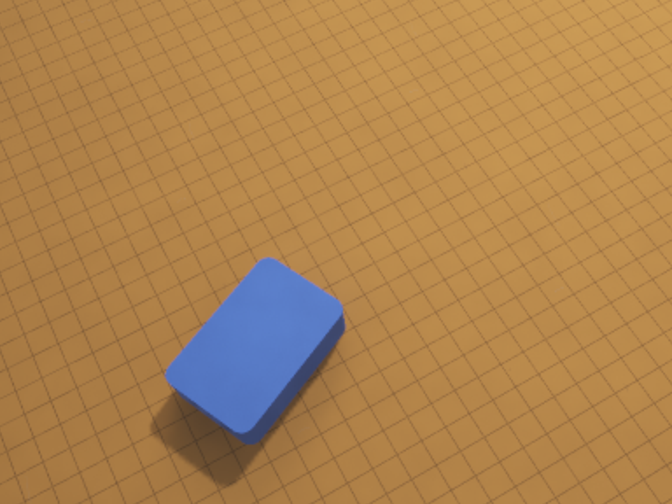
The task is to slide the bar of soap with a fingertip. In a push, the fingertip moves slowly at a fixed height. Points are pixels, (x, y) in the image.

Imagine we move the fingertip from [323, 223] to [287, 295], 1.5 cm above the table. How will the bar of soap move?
It slides along with almost no turn.
